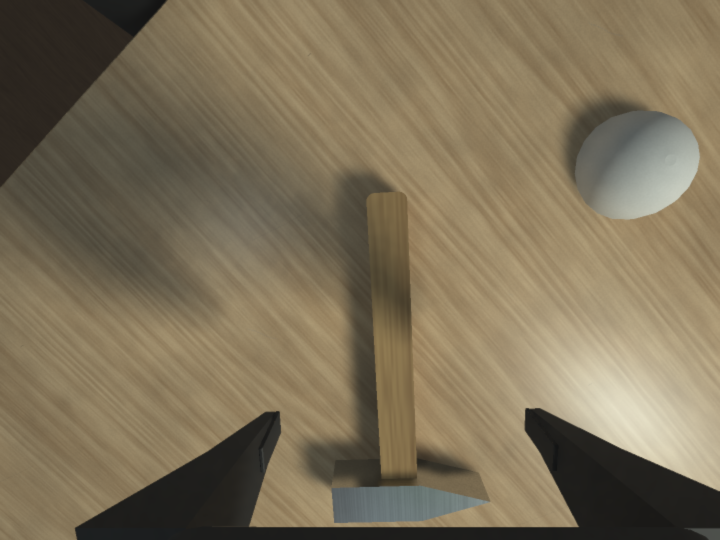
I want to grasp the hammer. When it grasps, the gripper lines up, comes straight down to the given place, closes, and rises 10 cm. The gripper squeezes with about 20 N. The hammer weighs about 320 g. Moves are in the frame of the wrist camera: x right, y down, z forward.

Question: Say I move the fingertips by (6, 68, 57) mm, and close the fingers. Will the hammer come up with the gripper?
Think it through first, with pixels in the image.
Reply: Open fingertips: (310, 493) and (489, 492)
Their height above the table: 11 mm
Way in: clear.
The fingers overlap it by 12 mm from their tips.
Width at the pads: 88 mm
Once gripped, the pads press on it head-on.
Weight: about 320 g
Center of mass: (394, 473), 17 mm horizontally from the middle of where it's gripped
The pads can hold that.
Answer: Yes
